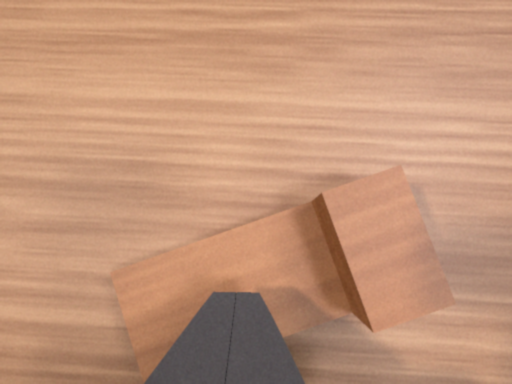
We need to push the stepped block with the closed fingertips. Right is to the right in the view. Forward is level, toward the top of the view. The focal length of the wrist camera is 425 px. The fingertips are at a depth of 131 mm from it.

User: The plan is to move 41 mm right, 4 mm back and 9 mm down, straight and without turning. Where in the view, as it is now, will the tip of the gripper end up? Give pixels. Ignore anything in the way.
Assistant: (363, 312)

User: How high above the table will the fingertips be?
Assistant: 25 mm

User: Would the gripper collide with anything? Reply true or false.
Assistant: true

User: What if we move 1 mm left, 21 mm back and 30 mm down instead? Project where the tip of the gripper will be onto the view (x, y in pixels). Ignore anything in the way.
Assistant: (240, 346)

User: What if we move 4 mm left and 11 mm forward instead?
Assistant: (224, 265)
